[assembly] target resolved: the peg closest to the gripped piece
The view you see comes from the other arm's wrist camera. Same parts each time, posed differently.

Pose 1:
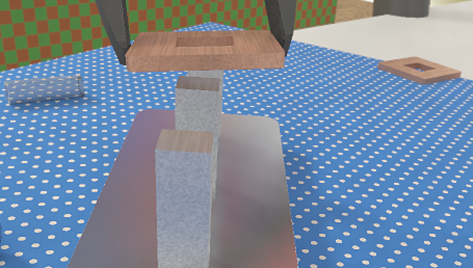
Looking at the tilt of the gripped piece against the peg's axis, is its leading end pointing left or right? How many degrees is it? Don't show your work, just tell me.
Right, 4.4°
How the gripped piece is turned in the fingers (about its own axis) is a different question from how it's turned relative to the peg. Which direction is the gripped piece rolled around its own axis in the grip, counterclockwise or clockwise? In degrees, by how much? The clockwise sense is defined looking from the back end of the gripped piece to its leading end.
Clockwise, 7.5°
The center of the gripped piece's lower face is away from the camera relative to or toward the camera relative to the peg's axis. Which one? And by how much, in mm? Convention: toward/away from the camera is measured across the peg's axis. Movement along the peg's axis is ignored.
Toward, 5 mm
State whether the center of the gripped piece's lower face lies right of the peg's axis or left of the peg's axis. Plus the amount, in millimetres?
Right, 3 mm

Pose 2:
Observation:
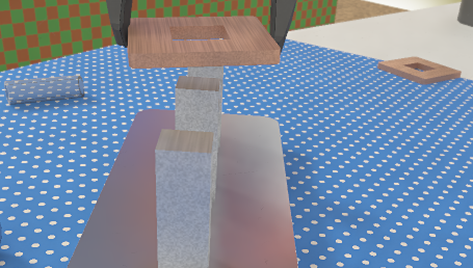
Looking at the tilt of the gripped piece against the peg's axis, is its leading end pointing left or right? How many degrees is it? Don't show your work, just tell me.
Right, 3.2°
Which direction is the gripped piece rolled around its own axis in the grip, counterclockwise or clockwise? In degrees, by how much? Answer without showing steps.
Counterclockwise, 9.1°
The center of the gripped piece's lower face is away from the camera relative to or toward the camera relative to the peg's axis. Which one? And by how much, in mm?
Away, 4 mm
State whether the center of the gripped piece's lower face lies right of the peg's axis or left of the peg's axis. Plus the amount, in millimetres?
0 mm

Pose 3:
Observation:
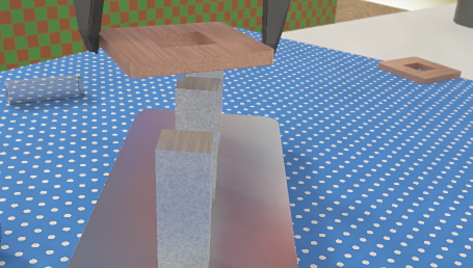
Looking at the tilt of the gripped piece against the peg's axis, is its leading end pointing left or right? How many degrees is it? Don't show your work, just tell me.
Right, 2.9°
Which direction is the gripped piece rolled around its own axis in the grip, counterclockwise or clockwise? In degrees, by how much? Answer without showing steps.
Counterclockwise, 23.8°
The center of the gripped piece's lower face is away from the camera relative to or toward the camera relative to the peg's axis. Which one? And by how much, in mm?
Toward, 2 mm
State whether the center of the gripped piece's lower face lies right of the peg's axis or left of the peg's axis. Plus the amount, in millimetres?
Left, 6 mm

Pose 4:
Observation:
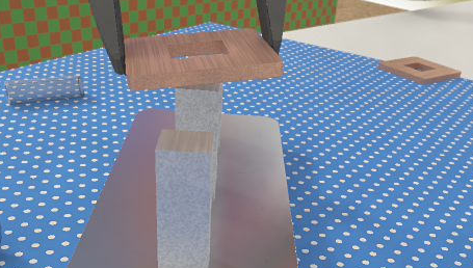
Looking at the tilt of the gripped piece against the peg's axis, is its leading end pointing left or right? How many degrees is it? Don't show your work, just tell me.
Right, 6.3°
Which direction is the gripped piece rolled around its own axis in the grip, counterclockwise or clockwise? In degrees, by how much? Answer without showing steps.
Counterclockwise, 1.7°
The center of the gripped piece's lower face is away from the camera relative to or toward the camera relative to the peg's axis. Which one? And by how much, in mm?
Toward, 5 mm
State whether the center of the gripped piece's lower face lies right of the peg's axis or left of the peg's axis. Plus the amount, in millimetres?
0 mm
